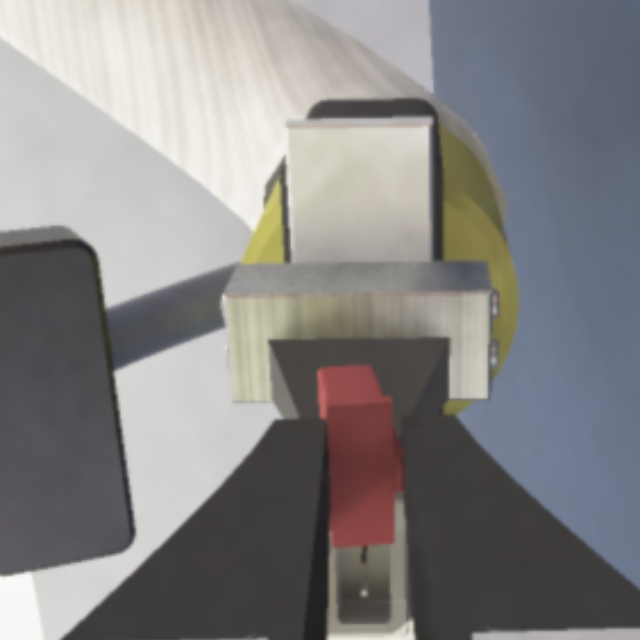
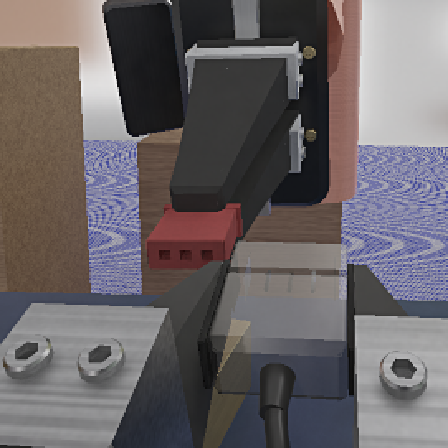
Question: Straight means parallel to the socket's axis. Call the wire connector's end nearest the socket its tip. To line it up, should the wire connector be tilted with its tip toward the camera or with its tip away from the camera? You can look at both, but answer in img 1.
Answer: Tilt it 3° with its tip toward the camera.
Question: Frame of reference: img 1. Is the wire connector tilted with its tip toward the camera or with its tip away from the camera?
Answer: It's tilted 3° with its tip away from the camera.
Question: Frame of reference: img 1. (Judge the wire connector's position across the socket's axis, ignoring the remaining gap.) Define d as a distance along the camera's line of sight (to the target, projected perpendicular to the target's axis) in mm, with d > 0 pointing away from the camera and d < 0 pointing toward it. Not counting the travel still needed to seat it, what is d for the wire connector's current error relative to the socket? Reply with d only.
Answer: -20.7
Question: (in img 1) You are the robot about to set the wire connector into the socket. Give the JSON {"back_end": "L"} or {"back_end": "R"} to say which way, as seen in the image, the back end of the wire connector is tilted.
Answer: {"back_end": "R"}
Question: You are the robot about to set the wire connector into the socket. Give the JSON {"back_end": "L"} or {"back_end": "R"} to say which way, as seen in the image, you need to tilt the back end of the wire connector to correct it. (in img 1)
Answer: {"back_end": "L"}
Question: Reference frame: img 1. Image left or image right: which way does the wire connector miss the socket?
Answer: Image left
